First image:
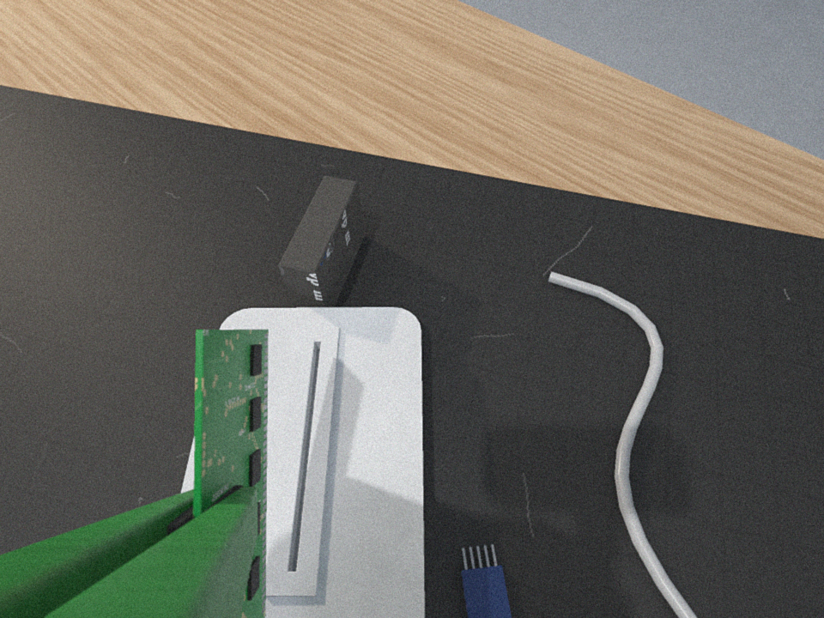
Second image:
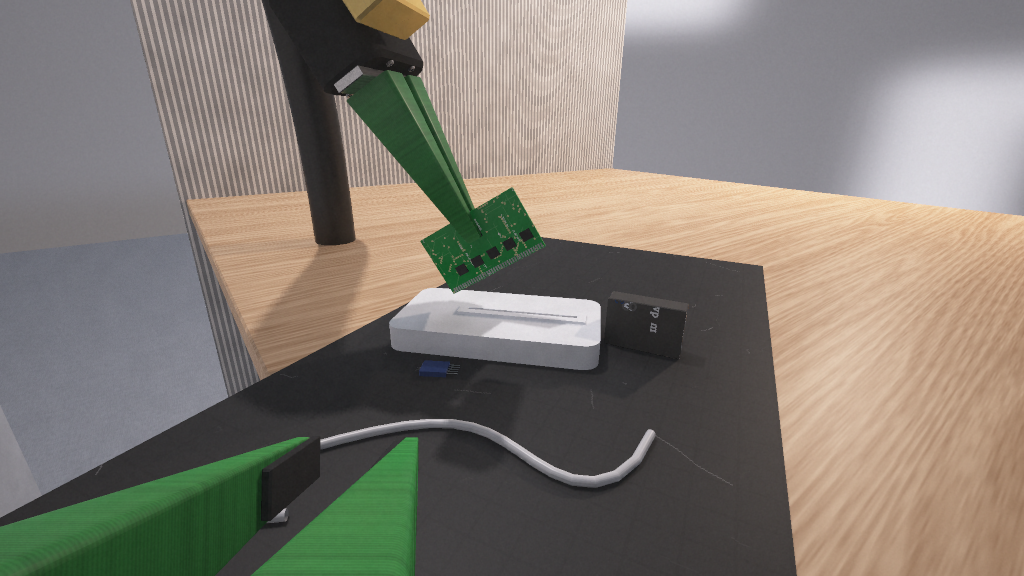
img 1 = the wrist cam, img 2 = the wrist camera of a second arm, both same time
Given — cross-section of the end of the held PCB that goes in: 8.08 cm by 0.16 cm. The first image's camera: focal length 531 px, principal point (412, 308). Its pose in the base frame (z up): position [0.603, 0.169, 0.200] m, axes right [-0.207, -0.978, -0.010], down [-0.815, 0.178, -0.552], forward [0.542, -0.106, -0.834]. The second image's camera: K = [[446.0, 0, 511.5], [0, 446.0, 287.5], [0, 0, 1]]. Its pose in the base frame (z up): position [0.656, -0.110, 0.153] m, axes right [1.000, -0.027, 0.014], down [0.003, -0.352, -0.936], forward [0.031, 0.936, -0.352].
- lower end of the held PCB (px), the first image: (264, 470)
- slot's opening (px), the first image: (306, 442)
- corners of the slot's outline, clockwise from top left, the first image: (314, 343), (320, 343), (296, 568), (288, 568)
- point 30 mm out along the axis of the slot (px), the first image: (288, 408)
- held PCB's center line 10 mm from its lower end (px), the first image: (253, 481)
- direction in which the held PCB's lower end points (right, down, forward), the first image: [0.00, 0.04, 1.00]
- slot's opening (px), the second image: (521, 312)
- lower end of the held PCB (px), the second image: (498, 270)
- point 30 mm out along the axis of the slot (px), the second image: (522, 274)
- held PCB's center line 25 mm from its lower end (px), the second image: (480, 241)
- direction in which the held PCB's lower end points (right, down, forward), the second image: [0.50, 0.84, 0.22]
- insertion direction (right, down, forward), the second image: [-0.01, 0.94, 0.35]
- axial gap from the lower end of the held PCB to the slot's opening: 30 mm
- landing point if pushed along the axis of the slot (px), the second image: (497, 307)
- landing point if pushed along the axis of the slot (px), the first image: (286, 497)
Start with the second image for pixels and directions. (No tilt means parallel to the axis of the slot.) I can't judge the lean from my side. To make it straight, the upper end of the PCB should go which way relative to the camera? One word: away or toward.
toward
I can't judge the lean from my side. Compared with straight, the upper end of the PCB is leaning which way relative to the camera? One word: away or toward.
away
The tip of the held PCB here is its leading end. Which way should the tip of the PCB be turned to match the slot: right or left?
Left
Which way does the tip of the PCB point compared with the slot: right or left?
Right
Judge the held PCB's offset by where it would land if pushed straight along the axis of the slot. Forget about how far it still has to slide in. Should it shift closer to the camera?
Yes
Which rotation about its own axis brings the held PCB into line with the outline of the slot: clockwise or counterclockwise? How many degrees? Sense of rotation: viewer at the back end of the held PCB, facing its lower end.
0 degrees
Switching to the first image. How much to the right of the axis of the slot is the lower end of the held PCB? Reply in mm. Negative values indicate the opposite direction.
-5
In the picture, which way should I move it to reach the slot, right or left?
right
